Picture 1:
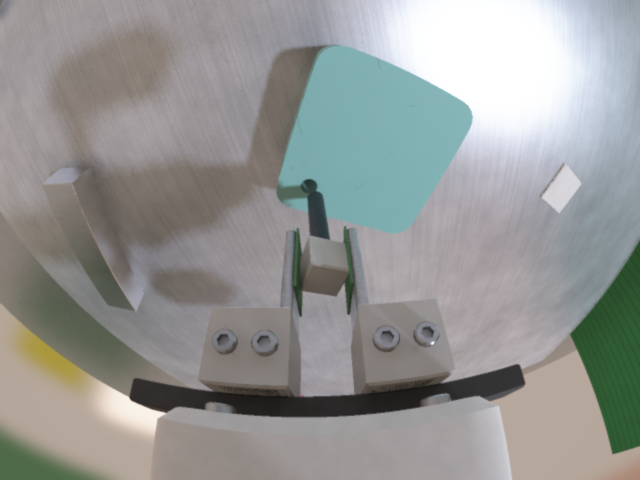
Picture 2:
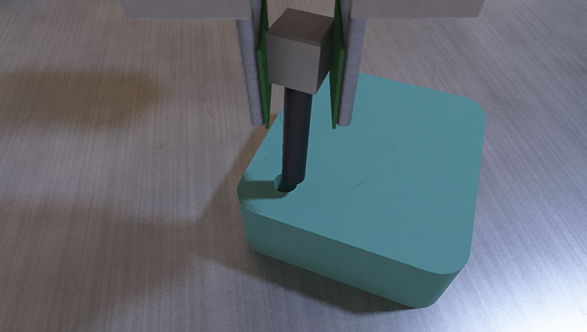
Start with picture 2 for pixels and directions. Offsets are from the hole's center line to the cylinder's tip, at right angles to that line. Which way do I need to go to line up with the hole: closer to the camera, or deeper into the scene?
Deeper into the scene.
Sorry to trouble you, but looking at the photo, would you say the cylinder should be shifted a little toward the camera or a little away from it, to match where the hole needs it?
away
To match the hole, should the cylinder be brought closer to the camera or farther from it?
Farther
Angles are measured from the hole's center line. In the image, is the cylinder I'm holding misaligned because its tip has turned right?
No
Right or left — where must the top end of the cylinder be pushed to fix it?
It must be pushed to the left.
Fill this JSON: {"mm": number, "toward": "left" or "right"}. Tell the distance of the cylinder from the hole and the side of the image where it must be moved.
{"mm": 2.2, "toward": "left"}
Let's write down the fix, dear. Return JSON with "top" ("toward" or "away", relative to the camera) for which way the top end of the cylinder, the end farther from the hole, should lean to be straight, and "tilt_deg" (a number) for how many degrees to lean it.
{"top": "toward", "tilt_deg": 4}
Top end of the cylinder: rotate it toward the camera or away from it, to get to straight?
Toward
